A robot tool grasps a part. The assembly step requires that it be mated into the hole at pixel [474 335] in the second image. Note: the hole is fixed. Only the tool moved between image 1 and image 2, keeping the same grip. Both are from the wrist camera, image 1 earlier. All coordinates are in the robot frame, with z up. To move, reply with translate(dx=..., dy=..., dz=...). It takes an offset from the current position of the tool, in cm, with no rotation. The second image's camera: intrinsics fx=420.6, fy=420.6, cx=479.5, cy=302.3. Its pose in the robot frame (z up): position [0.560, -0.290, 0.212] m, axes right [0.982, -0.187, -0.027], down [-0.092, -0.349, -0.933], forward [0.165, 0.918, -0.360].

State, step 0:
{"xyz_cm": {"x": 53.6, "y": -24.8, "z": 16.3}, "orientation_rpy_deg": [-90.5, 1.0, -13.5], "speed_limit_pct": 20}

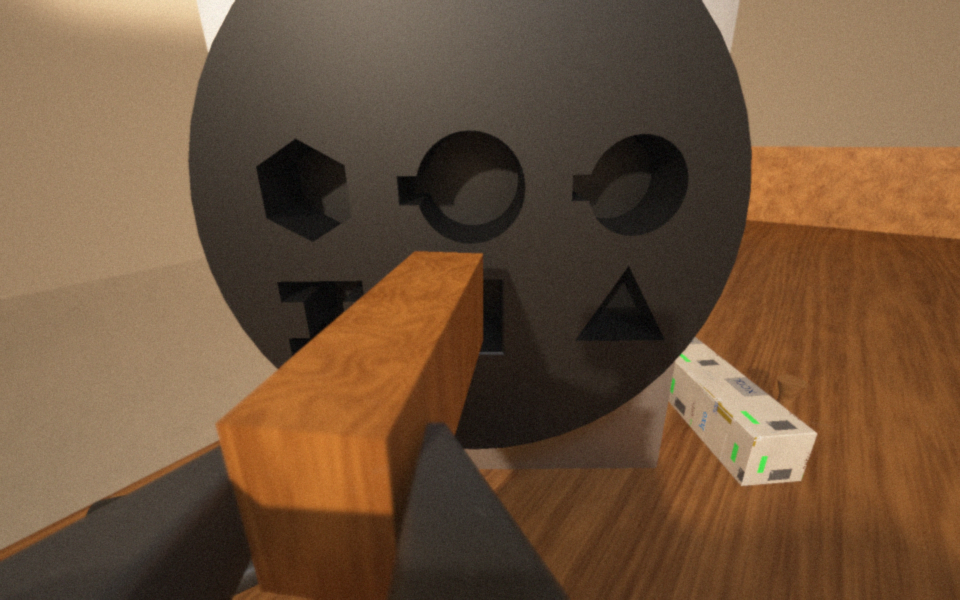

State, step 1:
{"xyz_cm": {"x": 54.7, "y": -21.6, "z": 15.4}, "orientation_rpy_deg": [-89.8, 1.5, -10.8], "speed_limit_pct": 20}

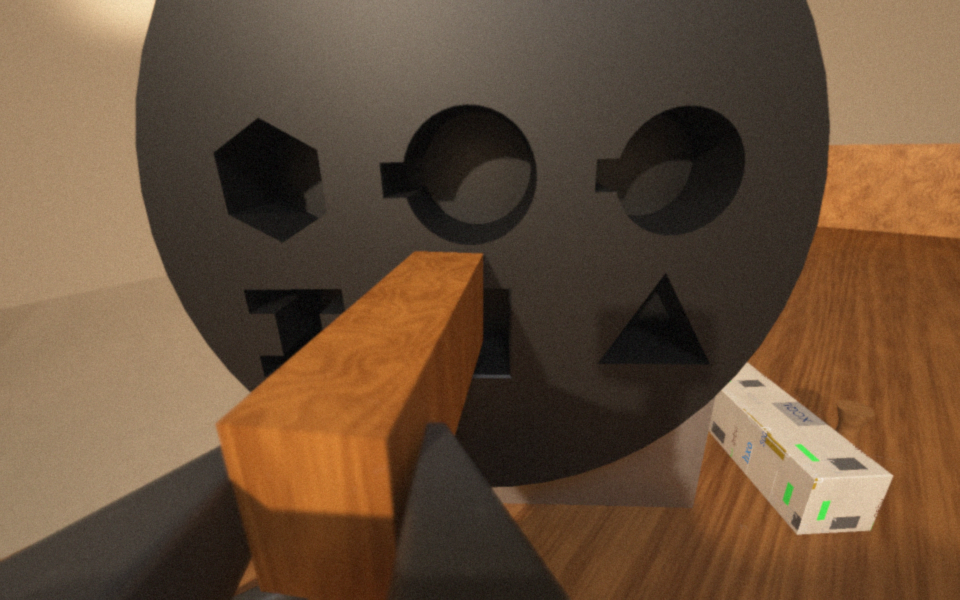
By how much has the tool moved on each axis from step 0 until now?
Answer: {"x": 1.1, "y": 3.2, "z": -0.9}
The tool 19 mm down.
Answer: translate(dx=0.0, dy=0.0, dz=-1.9)
